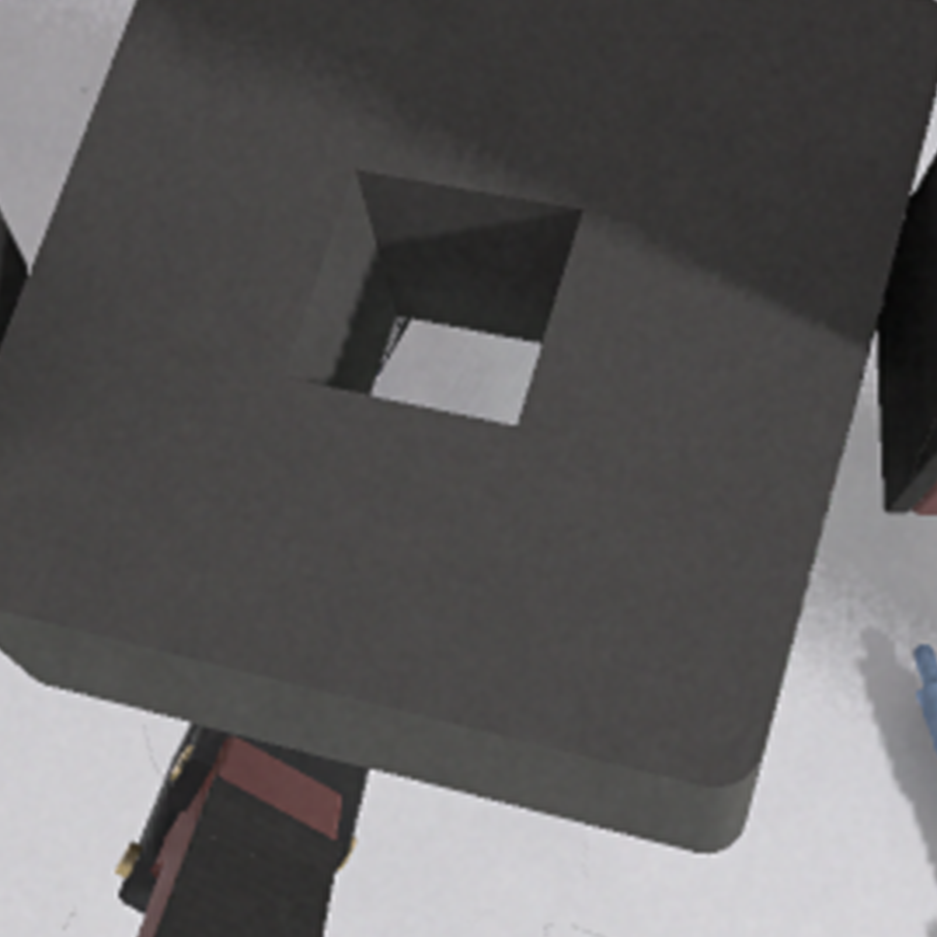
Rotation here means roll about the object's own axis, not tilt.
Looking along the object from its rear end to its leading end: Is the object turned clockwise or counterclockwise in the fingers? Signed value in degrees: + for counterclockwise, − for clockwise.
-17
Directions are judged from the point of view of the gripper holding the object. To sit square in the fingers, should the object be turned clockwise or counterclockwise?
counterclockwise
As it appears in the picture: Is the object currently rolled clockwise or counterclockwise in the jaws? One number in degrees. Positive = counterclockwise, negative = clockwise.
-17
